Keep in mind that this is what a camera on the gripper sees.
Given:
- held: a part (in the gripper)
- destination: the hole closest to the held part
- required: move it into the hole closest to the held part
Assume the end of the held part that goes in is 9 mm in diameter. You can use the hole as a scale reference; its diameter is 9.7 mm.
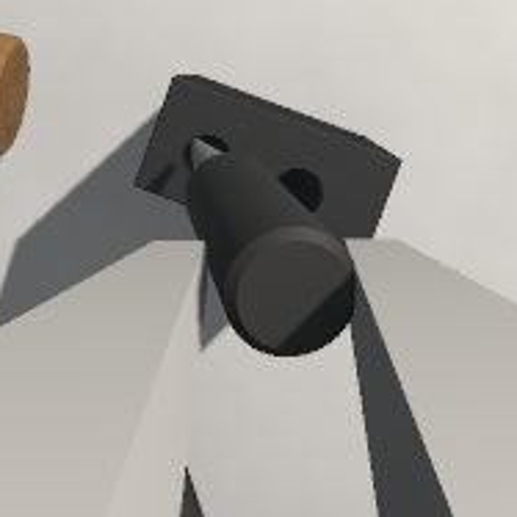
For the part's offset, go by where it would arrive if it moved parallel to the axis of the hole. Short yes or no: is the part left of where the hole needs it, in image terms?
Yes

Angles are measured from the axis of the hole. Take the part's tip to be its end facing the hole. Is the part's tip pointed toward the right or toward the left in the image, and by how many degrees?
Toward the left, 9.8°

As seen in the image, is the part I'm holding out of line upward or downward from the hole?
upward

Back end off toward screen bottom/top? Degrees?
Toward screen bottom, 3.7°

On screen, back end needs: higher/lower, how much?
Higher, 3.7°

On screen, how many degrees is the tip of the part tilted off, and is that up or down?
3.7°, up
